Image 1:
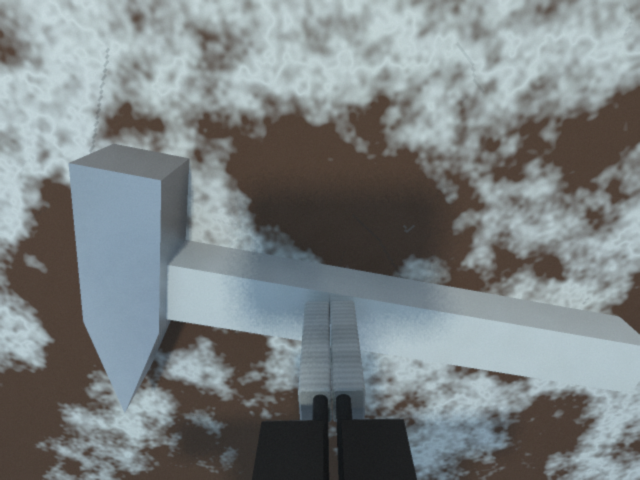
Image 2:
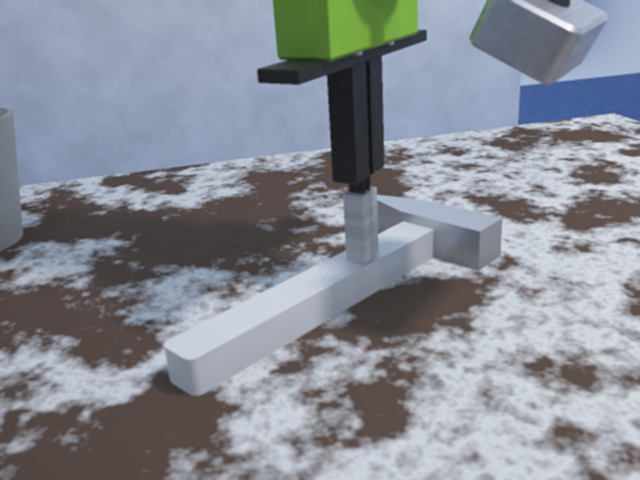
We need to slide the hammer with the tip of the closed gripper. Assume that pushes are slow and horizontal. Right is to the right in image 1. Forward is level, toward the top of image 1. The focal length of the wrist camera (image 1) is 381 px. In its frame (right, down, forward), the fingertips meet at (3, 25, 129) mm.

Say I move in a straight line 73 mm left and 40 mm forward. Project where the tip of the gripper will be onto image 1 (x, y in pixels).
(83, 201)

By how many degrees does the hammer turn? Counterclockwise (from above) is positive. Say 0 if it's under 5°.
31

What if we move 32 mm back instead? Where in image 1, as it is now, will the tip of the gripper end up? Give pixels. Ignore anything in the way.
(328, 383)

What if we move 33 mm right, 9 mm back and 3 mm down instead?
(422, 331)

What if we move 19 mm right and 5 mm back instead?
(384, 327)

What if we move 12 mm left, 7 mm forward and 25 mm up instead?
(286, 350)

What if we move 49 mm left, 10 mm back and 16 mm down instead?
(202, 309)
